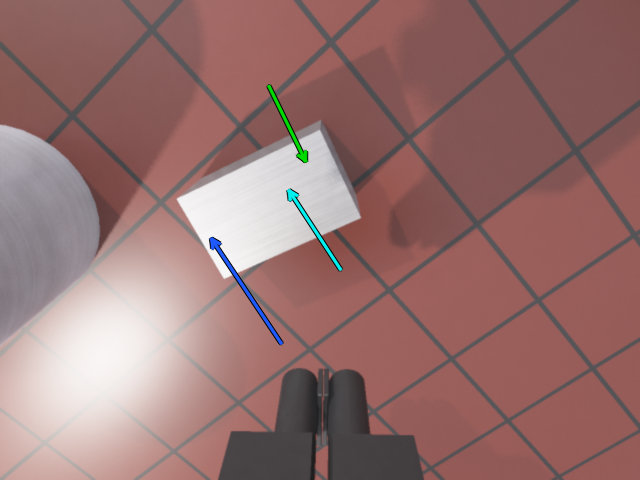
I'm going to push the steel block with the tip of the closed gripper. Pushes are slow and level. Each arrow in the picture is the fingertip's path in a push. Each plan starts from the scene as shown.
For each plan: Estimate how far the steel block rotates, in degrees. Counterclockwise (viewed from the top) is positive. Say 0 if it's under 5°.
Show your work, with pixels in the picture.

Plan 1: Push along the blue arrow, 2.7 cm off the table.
Center of mass: (274, 196)
Path: (281, 343) to (211, 239)
Looking along the push, its line passes 2.6 cm left of the center of mass.
Pushing on the left turns it clockwise.
Answer: -35

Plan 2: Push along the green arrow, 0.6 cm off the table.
Center of mass: (274, 196)
Path: (269, 86) to (305, 160)
Looking along the push, its line passes 1.6 cm left of the center of mass.
Pushing on the left turns it clockwise.
Answer: -26
